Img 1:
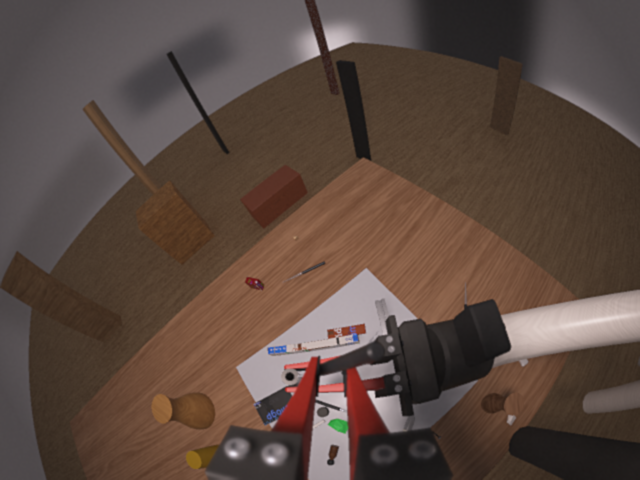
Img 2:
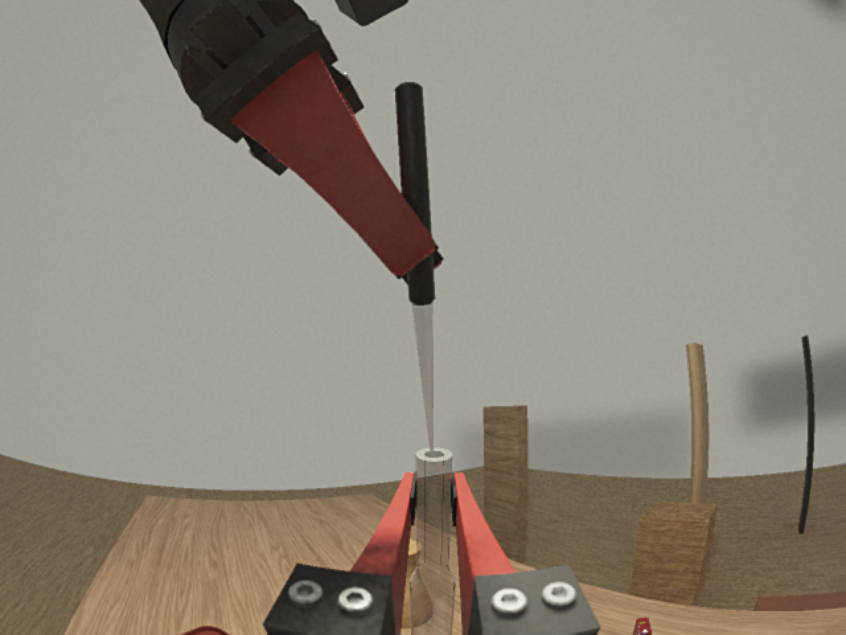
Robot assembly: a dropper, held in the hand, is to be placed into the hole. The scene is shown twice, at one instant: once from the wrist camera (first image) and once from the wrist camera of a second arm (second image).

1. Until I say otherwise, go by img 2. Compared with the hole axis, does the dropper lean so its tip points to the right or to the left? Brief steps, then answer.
Tip at (431, 450)
50 mm back along its center line: (422, 309)
If it were straight, that would be at (431, 302)
The difference has a component of 8.1 px to the left
At about 3.35 px/mm, that's 8.1 / 3.35 = 2.4 mm
Its tail end leans asin(2.4 / 50) = 3° that way, so its tip points to the right
=> right

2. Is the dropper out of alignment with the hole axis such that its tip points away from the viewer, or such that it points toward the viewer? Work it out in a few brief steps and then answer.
If it were straight, the dropper would be seen about 68° from end-on
It's seen about 49° from end-on
Its tail end leans 68 - 49 = 19° toward the viewer, so its tip points away from the viewer
=> away

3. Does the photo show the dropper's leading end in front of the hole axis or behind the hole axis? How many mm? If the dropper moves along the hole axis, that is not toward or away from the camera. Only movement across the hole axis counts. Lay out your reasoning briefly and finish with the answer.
Tip at (431, 450), hole at (434, 454)
Gap along the axis ≈ 3.9 mm
Pushed straight in, it lands at (431, 461)
Its miss has a component of 6.8 px toward the viewer
Scale that way ≈ 1.08 px/mm
Offset = 6.8 / 1.08 = 6.3 mm
=> in front, 6.3 mm
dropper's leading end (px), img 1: (297, 376)
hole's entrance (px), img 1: (289, 376)
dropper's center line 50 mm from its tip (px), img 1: (320, 370)
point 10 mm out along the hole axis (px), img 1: (288, 375)
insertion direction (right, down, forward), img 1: [0.02, 0.59, 0.80]
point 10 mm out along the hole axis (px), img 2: (434, 428)
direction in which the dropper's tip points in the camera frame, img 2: [0.06, 0.94, 0.32]
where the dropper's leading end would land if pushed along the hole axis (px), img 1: (298, 377)

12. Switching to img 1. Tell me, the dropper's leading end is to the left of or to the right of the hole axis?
right
